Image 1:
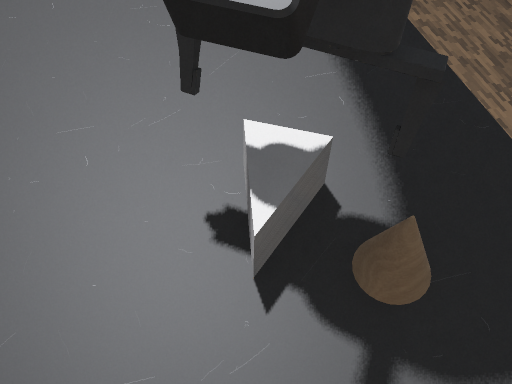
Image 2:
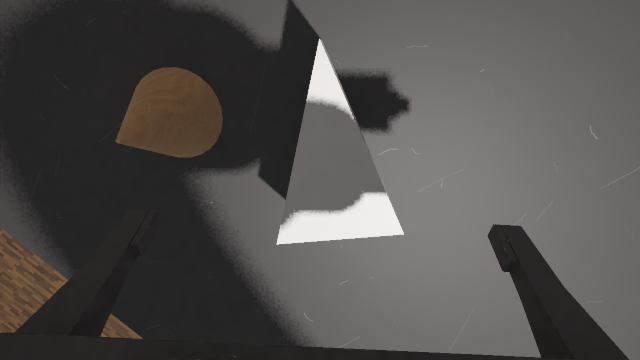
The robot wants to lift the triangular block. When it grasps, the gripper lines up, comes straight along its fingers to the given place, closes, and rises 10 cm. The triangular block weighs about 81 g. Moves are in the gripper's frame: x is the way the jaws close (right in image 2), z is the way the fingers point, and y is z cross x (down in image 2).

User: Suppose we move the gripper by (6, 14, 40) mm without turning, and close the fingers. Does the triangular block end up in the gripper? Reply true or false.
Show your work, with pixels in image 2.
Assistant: Open fingertips: (217, 170) and (462, 180)
Their height above the table: 29 mm
Way in: clear.
The fingers overlap it by 15 mm from their tips.
Width at the pads: 42 mm
Once gripped, the pads press on it about 20° from head-on.
Weight: about 81 g
Center of mass: (333, 164)
The pads can hold that.
Answer: true
